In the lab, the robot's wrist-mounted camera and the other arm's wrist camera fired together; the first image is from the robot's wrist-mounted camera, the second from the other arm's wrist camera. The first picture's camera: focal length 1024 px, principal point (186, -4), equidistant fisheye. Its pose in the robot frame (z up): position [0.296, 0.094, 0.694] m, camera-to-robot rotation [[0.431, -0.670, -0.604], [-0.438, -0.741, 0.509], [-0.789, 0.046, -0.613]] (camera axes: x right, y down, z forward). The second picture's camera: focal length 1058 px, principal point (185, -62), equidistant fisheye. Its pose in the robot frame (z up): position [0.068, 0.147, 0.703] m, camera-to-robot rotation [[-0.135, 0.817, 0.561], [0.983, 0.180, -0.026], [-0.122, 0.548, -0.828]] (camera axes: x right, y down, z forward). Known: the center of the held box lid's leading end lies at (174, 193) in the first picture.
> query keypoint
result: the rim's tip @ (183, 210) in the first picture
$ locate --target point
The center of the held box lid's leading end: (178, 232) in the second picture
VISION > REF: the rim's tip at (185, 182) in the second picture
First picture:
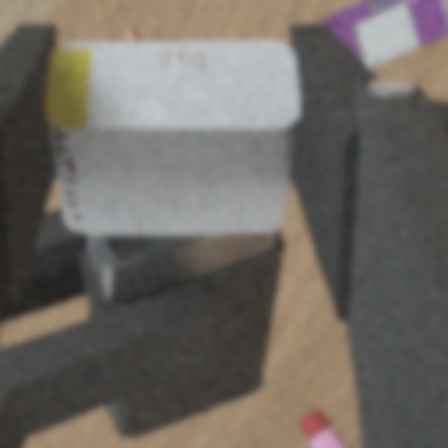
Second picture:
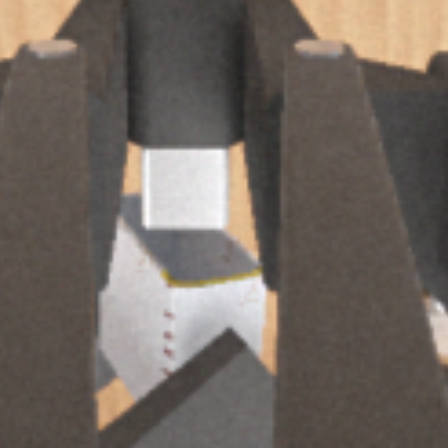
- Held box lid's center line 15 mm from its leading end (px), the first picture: (173, 134)
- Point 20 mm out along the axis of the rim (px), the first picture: (184, 131)
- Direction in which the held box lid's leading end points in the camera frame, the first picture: [0.00, 0.69, 0.72]
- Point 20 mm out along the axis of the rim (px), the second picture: (185, 303)
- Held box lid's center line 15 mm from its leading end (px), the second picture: (175, 322)
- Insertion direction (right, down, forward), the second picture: [0.00, -0.98, -0.18]
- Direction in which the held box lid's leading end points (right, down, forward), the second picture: [0.03, -0.99, -0.16]
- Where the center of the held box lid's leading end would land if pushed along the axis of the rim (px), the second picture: (178, 187)
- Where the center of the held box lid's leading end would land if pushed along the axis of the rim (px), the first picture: (174, 219)
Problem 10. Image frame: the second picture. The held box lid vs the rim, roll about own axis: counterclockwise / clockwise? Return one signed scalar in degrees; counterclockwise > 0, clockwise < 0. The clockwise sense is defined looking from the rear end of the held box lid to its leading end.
-22.6
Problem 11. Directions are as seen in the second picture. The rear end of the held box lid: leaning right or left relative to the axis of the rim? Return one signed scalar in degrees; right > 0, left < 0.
-1.8
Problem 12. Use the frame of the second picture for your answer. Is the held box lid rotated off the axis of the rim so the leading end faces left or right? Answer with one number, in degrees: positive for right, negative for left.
1.8
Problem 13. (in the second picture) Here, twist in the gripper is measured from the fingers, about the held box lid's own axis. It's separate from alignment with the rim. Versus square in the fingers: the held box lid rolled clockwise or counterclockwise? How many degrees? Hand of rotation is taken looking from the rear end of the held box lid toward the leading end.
0.0°
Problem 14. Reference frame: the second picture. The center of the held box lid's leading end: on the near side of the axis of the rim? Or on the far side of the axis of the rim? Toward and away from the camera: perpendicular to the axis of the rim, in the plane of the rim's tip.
Near side
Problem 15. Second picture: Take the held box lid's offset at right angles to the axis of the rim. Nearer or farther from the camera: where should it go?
farther
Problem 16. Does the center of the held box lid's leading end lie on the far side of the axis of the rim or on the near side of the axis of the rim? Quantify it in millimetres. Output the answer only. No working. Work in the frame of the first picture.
2 mm to the near side
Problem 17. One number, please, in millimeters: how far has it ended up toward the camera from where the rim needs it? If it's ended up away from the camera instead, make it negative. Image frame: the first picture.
+2 mm
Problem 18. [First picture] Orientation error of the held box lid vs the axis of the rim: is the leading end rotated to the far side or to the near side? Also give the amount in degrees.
2.1° to the far side
